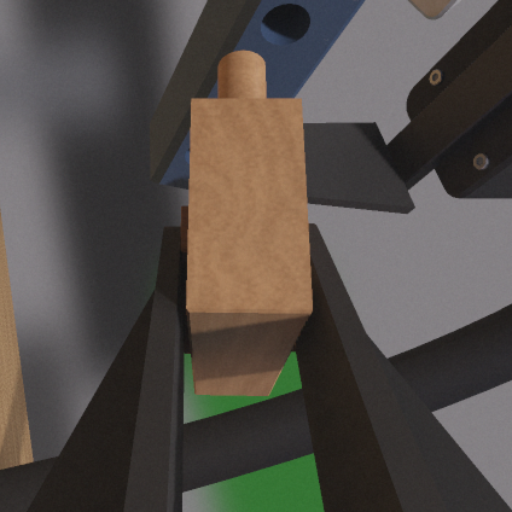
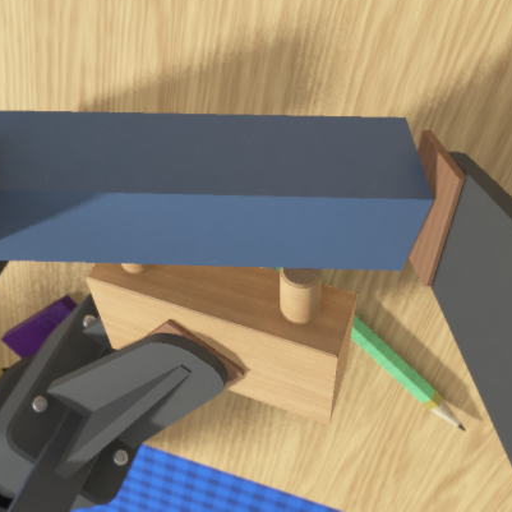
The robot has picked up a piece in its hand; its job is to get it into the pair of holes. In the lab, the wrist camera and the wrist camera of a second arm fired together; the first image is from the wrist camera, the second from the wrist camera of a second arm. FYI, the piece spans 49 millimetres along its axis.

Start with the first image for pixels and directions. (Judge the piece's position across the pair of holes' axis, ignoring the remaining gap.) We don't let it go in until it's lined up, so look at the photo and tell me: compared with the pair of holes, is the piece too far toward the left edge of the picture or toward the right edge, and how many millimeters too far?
Toward the left edge, 1 mm
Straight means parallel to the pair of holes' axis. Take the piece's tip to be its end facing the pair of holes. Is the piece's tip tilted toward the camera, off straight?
Yes.
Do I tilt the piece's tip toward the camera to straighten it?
No.
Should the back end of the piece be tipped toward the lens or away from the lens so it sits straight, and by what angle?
Toward the lens, 7°
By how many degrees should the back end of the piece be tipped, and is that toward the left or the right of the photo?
4°, toward the right.
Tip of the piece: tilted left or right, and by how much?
Right by 4°
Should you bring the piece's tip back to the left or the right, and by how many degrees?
The left, 4°
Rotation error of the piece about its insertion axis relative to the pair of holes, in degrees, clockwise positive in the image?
-23
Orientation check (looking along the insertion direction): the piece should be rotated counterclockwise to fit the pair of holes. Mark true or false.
False
